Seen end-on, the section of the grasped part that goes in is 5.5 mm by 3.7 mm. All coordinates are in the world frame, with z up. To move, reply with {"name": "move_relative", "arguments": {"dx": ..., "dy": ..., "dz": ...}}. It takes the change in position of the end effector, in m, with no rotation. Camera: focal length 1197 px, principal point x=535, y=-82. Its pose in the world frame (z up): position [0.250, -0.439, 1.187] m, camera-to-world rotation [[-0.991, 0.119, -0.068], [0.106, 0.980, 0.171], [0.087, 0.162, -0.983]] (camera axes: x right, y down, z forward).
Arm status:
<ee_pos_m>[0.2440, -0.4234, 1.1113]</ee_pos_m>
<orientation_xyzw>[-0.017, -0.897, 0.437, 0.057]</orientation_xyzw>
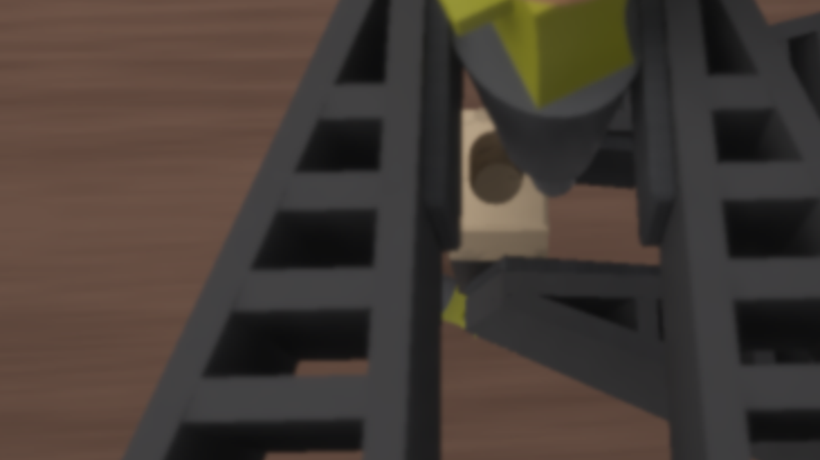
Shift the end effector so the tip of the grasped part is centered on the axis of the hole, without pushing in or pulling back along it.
{"name": "move_relative", "arguments": {"dx": 0.0043, "dy": -0.0005, "dz": -0.0004}}
